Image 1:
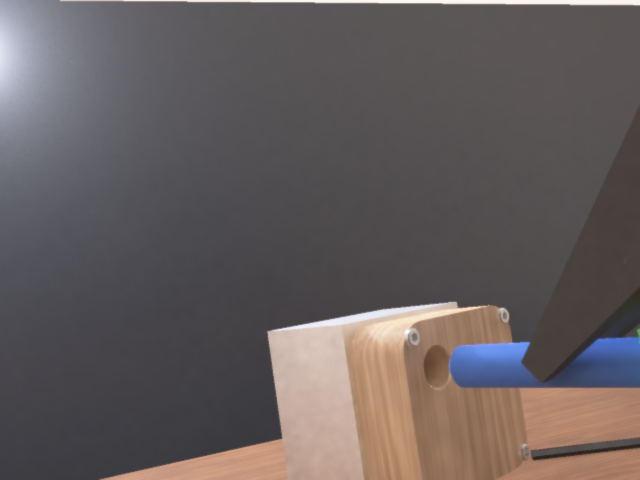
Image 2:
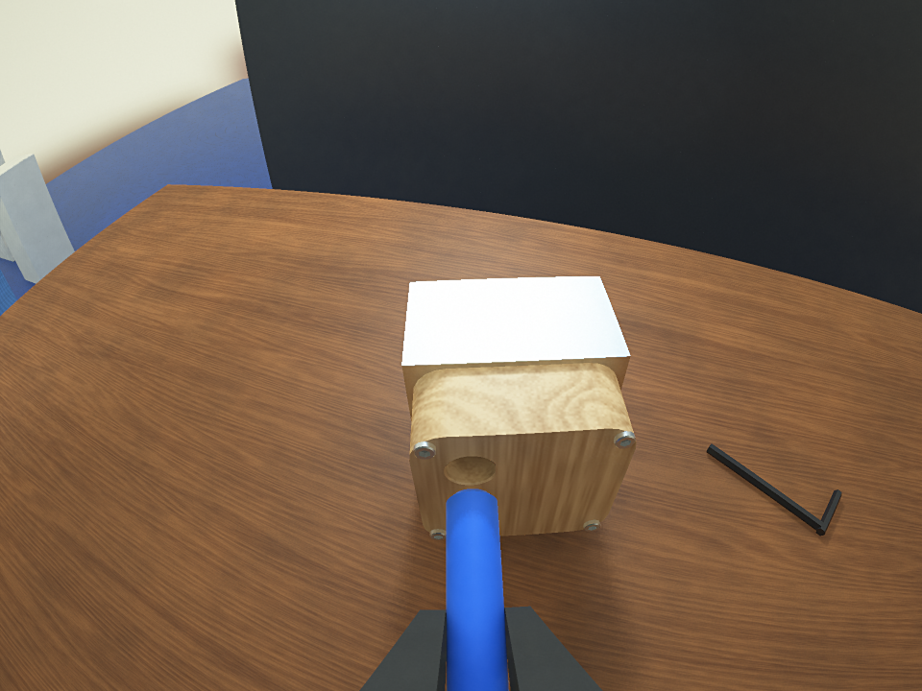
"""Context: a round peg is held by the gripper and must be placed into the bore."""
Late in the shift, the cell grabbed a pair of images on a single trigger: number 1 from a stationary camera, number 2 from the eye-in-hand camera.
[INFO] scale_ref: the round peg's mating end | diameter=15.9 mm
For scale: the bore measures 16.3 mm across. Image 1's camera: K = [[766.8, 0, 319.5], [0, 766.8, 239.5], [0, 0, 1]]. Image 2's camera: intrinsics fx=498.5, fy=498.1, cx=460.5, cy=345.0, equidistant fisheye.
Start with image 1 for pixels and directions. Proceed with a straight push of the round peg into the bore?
Yes. It's lined up and straight, so guide it straight in.
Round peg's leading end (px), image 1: (458, 366)
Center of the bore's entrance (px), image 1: (438, 367)
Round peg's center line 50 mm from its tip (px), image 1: (579, 363)
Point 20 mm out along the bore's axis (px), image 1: (480, 365)
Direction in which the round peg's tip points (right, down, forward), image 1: [-0.68, 0.14, 0.72]
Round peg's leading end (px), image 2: (471, 498)
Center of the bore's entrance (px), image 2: (470, 471)
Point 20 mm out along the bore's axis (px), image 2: (472, 526)
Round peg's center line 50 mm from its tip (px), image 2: (476, 656)
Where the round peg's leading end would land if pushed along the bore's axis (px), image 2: (470, 471)
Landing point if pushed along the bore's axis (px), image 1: (437, 367)
